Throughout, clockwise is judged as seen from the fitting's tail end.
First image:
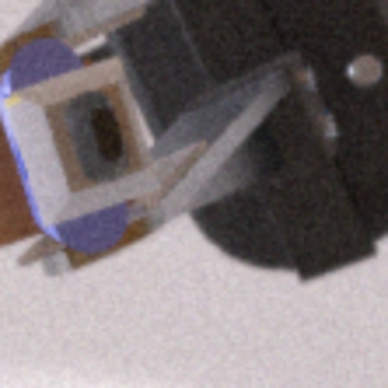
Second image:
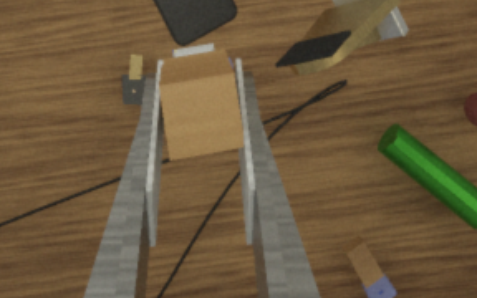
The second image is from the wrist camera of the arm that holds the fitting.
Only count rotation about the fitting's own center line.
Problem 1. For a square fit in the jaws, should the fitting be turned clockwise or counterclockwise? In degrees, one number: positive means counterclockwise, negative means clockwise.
-8
